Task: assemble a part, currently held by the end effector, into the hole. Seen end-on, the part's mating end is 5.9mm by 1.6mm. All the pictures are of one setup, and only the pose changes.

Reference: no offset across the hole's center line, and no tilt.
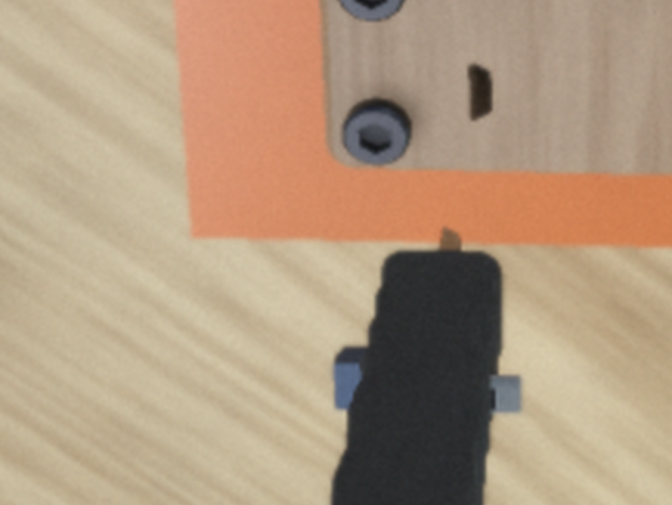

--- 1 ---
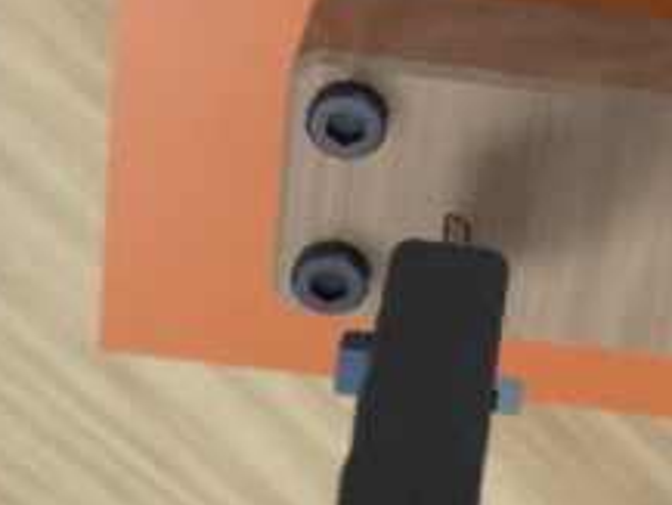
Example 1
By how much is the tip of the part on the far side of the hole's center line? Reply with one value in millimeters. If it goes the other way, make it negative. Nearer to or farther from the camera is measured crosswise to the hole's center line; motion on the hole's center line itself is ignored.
0
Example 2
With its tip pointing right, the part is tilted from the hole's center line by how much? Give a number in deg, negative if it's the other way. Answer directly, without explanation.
0
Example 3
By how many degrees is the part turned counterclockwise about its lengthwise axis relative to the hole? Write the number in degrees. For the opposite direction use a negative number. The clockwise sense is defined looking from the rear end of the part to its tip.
0

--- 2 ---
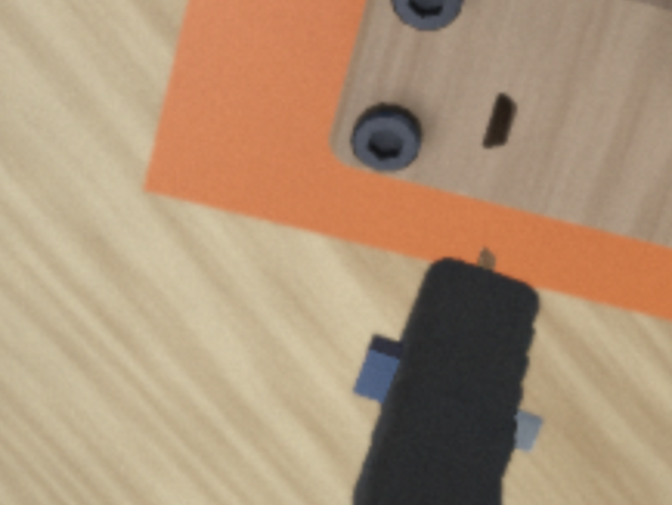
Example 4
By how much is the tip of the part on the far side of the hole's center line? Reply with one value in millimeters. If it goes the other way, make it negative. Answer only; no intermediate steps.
+1
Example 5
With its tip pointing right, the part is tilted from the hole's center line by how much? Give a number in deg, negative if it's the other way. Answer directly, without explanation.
+3
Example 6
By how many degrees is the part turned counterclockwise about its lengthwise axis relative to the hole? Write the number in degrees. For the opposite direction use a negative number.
-4

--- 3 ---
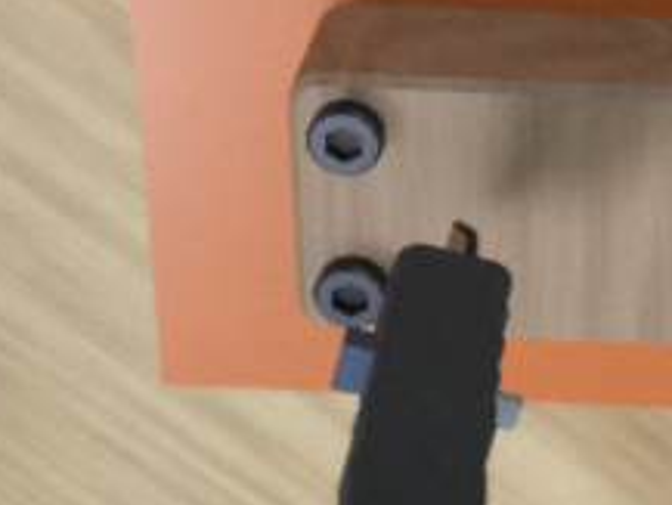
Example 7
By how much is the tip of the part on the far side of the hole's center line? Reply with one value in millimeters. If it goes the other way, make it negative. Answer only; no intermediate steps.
-4
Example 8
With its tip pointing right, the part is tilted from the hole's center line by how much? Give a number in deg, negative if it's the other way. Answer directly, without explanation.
-2
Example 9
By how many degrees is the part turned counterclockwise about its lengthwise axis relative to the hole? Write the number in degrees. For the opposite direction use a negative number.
-15

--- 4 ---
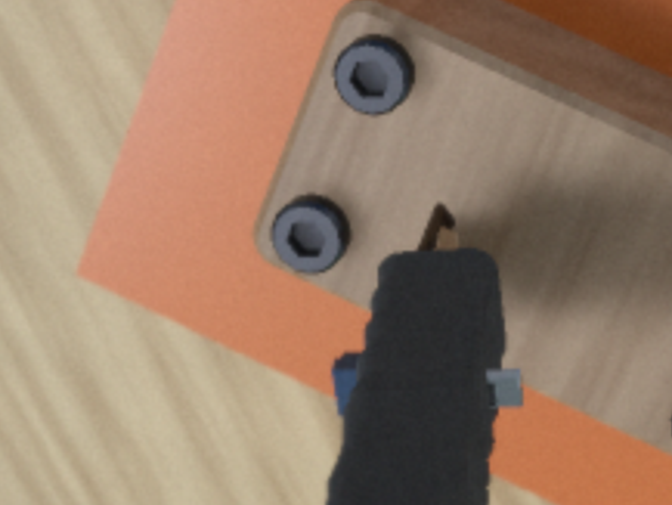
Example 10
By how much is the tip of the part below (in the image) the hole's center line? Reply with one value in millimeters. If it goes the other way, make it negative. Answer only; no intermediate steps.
+1
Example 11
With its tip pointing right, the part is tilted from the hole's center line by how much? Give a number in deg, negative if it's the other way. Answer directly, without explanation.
-10
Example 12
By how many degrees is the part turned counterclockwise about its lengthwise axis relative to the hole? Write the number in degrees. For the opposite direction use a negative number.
+25

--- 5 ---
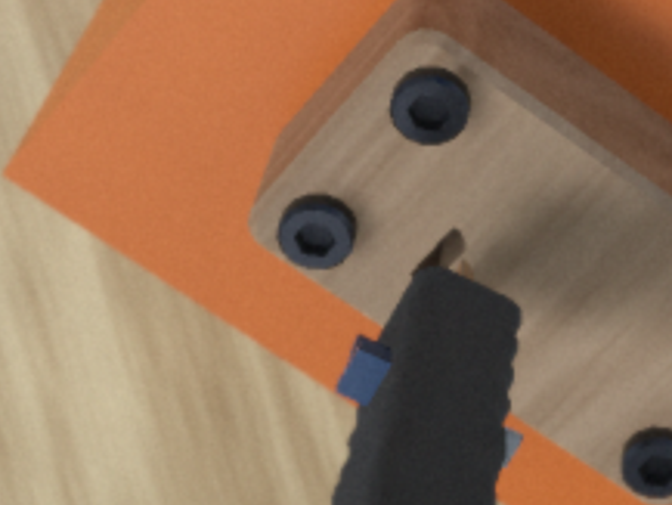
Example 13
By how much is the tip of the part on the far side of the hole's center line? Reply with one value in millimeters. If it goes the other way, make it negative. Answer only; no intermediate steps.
+1
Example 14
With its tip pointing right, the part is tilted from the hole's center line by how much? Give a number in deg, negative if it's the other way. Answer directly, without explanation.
+1
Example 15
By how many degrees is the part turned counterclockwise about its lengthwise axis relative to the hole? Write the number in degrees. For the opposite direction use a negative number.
+11

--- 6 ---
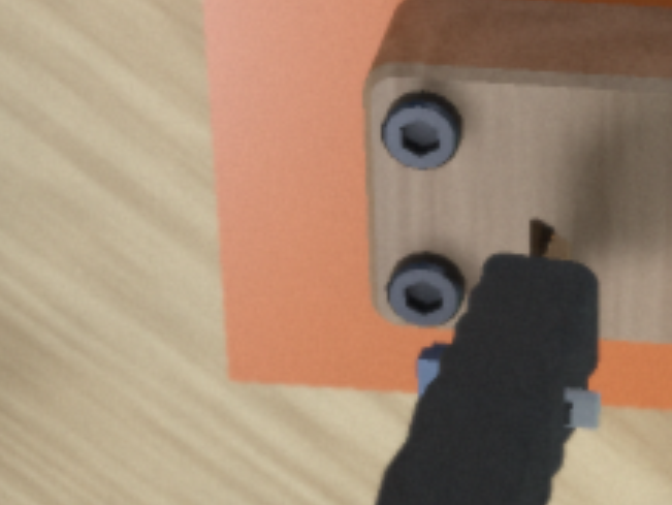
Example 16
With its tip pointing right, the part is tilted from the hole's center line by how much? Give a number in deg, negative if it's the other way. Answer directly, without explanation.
+6
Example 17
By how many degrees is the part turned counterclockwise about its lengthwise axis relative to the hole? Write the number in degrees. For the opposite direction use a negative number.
0

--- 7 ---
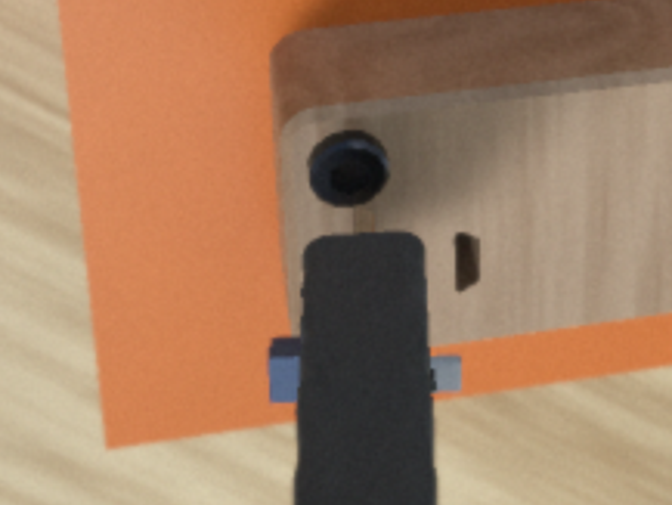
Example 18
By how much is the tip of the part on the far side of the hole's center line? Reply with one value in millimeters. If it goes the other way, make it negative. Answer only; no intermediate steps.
-7
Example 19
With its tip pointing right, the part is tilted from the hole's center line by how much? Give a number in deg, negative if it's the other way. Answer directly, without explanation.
+6
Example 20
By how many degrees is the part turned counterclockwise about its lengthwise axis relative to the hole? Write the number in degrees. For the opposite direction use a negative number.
0
